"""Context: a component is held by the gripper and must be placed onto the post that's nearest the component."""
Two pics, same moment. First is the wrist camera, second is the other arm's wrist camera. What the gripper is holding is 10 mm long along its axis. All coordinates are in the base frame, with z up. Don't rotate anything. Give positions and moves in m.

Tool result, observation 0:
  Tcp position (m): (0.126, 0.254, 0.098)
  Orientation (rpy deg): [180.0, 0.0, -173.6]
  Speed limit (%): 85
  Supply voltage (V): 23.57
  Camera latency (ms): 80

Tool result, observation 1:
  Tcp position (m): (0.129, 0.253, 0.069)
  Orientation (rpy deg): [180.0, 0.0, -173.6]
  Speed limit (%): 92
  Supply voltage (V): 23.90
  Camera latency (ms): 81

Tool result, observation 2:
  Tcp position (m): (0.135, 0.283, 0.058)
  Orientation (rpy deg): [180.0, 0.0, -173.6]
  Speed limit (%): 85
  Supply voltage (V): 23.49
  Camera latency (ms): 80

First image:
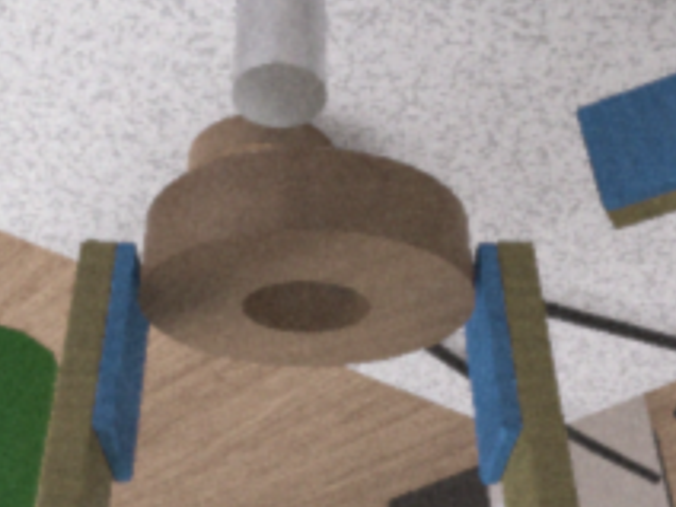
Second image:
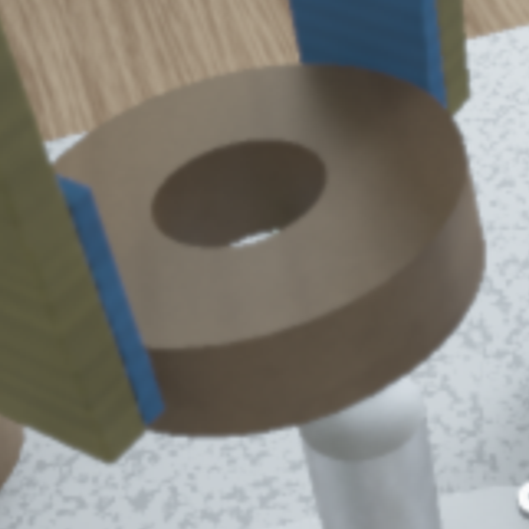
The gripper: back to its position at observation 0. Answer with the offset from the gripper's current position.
(-0.009, -0.029, 0.040)

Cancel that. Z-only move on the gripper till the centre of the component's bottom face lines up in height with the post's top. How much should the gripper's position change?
(0.000, 0.000, -0.019)
